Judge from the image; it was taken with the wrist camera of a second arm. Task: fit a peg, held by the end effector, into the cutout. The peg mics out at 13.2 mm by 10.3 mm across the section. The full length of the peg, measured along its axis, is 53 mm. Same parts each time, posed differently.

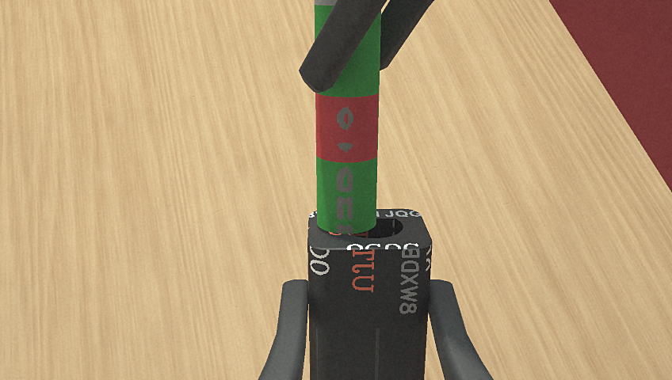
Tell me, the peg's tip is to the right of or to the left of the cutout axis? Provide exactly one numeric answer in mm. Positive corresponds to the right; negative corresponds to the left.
-5.7
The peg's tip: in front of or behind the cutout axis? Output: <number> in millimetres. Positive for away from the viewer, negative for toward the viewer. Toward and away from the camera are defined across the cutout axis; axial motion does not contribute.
0.0
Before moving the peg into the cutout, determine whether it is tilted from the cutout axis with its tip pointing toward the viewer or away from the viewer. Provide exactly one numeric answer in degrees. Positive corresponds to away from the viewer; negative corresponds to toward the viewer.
0.0

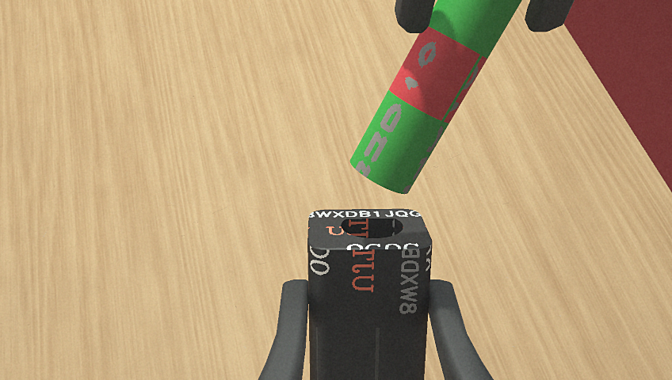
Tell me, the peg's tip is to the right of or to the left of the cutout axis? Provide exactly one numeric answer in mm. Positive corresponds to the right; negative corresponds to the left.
1.3
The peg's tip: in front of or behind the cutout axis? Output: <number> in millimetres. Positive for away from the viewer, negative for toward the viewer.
-10.0
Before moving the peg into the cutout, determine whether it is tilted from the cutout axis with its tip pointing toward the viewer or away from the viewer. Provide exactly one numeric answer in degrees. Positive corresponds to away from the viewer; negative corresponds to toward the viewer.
-2.9

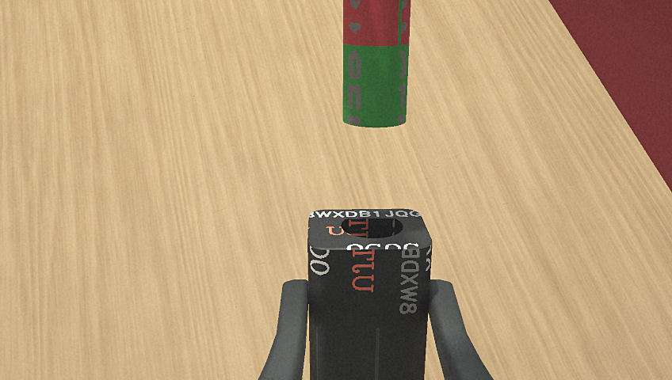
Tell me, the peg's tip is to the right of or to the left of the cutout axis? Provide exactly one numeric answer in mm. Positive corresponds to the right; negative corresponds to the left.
0.0
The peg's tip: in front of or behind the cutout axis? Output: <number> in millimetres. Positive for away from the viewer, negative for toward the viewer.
0.0
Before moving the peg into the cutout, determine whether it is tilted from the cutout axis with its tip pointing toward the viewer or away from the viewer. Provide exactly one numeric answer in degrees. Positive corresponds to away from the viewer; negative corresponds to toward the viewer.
0.0

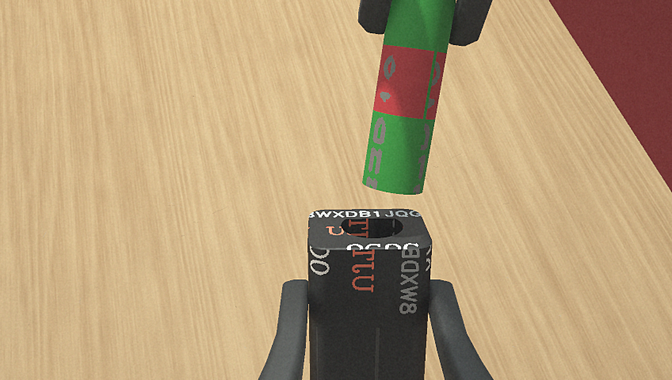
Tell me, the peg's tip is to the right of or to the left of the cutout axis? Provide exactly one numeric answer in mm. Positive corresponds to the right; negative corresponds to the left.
4.2
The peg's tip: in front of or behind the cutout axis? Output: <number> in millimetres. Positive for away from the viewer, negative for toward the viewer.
-0.3
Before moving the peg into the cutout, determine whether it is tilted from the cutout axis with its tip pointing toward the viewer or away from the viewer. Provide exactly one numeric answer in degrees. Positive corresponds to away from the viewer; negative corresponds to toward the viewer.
-7.0

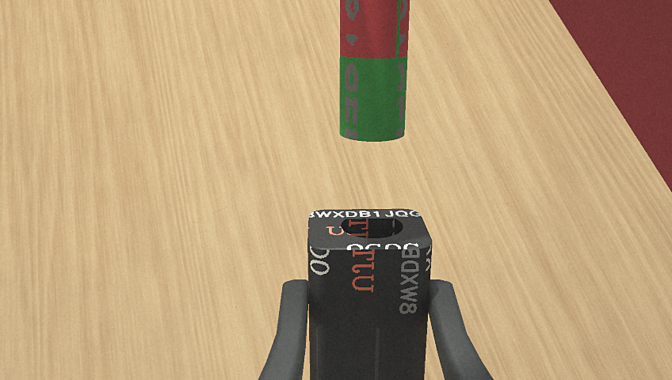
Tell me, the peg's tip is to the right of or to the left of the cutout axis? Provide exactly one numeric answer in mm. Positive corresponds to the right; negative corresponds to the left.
-0.4
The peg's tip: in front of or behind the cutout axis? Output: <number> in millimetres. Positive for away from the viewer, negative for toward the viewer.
-4.0
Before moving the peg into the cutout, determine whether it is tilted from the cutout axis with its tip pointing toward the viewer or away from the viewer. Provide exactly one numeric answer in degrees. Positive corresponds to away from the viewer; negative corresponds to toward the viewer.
0.0

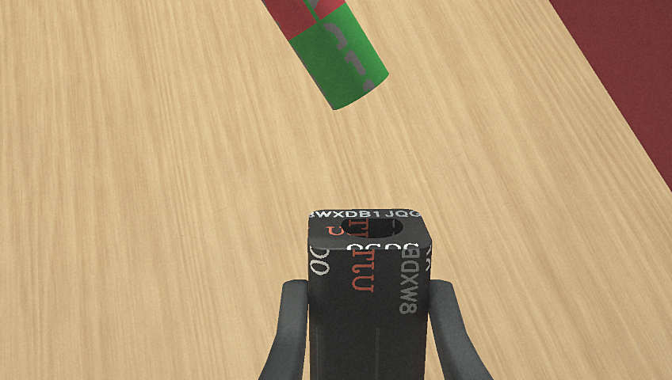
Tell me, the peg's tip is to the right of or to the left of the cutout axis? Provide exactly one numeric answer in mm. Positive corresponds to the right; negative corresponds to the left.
-2.9
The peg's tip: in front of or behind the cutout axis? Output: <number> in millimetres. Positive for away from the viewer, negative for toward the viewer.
-4.8

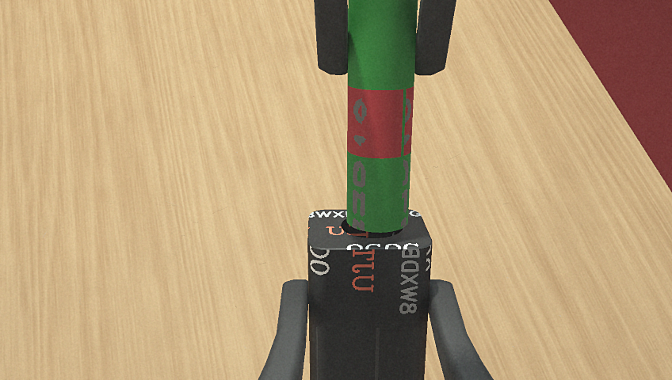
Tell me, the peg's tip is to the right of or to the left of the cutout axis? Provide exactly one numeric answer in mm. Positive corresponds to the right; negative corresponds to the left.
1.1
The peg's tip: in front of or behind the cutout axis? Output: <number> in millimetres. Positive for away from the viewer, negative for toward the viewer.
-3.4
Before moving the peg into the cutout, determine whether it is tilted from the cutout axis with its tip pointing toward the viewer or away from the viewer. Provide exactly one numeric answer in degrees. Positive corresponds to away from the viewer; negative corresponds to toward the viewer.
0.0

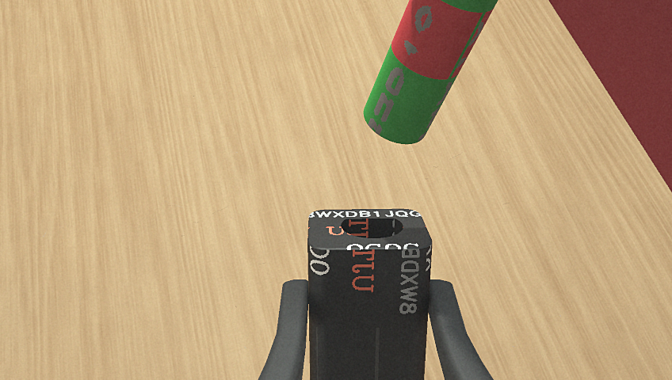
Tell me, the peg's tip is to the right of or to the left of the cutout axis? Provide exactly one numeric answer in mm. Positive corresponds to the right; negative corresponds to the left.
4.2
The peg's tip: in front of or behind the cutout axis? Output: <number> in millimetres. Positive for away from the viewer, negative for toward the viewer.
-6.5
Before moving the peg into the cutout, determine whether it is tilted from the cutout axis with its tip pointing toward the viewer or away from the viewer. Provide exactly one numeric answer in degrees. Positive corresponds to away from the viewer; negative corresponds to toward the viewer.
26.6
